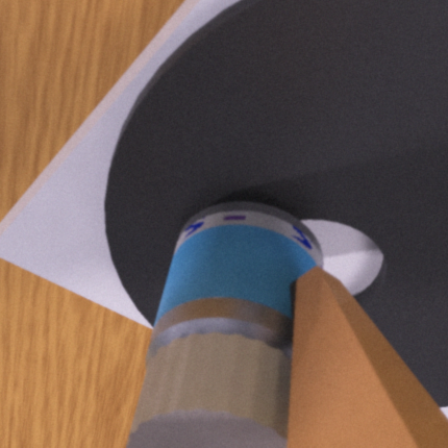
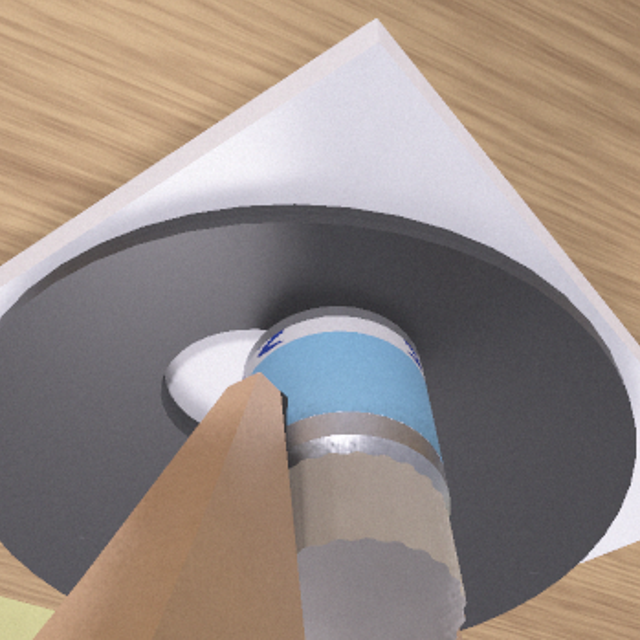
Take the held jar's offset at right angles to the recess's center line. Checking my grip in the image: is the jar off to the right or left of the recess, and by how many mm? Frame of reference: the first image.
Left, 10.6 mm
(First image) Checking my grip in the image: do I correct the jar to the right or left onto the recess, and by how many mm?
Right, 10.6 mm
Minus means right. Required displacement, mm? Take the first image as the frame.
-10.6 mm
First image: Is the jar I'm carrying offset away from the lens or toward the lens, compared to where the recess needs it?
It's offset toward the lens.
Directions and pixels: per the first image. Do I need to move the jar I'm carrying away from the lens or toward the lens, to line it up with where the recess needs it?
I need to move it away from the lens.
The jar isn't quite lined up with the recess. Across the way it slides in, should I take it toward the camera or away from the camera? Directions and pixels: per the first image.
away
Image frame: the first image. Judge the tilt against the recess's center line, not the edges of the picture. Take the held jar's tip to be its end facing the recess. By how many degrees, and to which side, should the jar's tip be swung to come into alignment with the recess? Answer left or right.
7 degrees, left
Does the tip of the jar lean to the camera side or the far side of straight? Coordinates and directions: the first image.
It leans to the far side, by 2°.
